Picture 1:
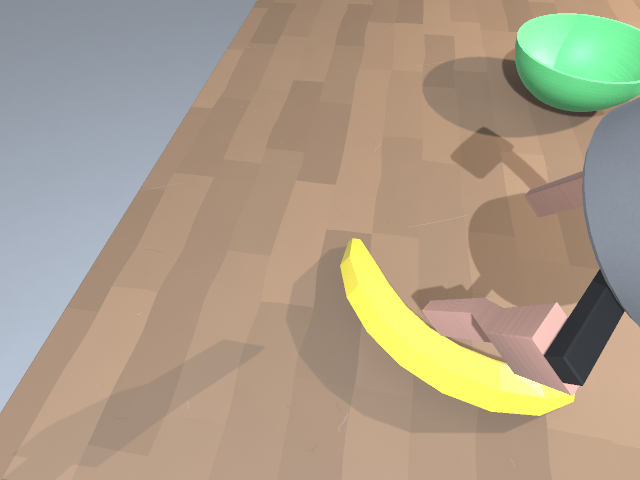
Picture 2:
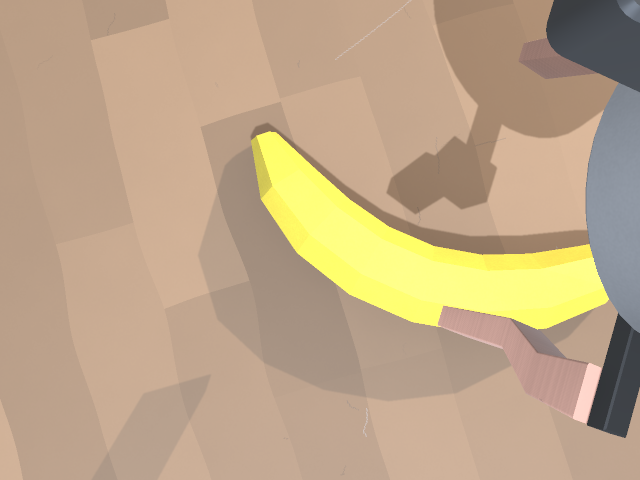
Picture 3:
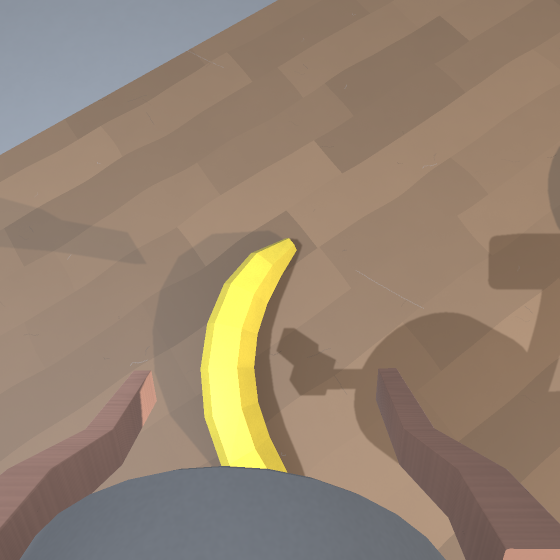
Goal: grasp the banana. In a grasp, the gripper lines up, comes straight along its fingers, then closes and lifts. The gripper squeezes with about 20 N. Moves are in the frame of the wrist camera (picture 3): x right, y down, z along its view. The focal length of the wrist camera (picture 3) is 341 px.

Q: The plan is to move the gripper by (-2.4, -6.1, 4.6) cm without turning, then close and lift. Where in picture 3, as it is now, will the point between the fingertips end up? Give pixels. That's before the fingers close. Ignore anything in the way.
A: (221, 235)

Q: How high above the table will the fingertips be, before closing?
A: 5.9 cm

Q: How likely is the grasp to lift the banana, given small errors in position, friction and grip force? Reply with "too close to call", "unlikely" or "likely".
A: unlikely

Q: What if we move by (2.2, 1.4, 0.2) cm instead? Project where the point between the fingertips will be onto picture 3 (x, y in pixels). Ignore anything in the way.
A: (322, 422)

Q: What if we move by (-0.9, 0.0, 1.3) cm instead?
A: (244, 375)

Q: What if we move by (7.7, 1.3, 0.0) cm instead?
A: (474, 421)

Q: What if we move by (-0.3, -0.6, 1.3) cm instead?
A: (259, 359)

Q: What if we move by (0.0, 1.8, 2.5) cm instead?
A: (267, 407)

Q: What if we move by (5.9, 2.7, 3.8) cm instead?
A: (390, 416)

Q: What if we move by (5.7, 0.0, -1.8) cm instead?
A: (442, 403)

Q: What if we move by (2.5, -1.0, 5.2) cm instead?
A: (317, 335)
